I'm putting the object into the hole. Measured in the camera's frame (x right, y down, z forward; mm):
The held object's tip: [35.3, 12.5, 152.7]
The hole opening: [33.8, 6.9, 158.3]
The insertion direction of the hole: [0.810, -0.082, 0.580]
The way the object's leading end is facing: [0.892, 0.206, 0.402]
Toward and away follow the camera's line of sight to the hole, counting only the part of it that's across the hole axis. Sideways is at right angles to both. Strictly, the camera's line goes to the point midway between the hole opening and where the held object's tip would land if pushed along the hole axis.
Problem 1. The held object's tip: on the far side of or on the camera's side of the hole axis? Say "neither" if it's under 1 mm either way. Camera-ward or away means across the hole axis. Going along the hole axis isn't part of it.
Camera's side

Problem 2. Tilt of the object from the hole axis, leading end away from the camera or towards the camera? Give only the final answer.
Towards

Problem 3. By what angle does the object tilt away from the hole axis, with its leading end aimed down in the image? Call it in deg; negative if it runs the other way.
18

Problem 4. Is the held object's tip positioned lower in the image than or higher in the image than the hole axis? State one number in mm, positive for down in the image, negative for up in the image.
6.3
